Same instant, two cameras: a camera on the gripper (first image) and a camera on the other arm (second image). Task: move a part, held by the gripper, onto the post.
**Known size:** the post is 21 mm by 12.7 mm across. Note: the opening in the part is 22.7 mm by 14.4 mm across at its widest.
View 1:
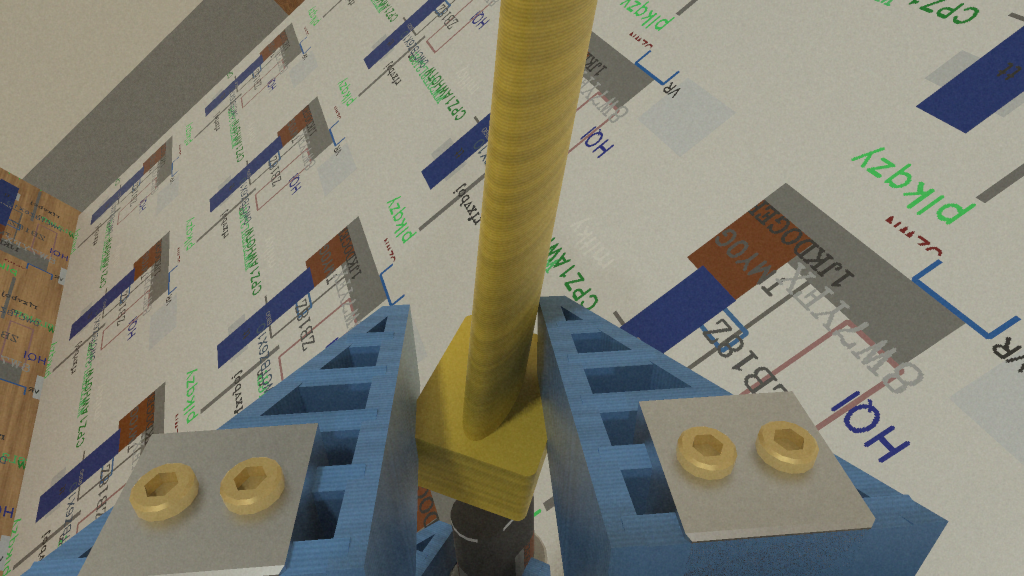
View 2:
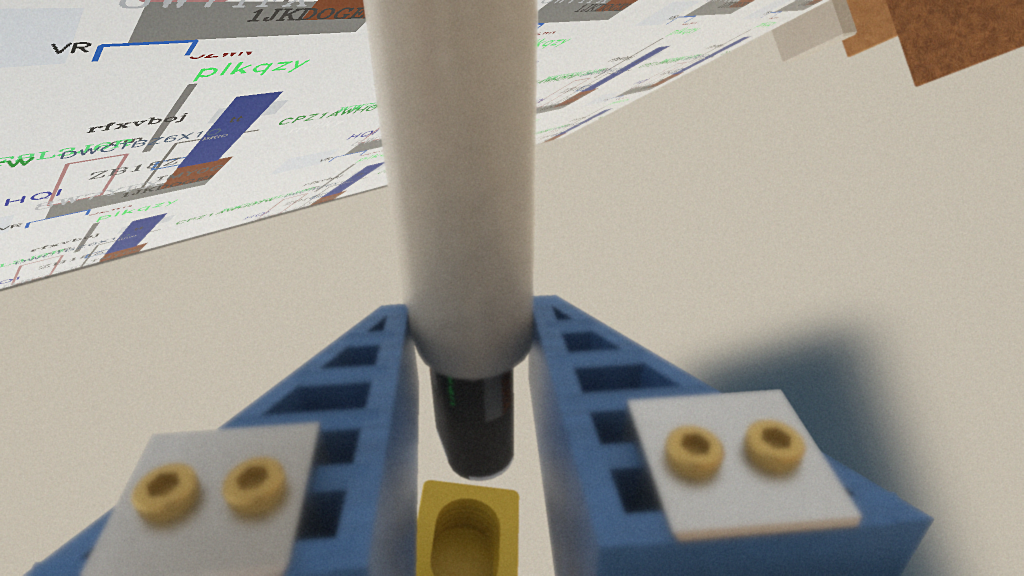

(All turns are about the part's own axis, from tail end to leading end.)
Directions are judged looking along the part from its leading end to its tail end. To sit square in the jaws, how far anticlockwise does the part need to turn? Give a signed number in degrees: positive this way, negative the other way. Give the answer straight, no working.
-23

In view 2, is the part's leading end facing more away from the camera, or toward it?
Toward
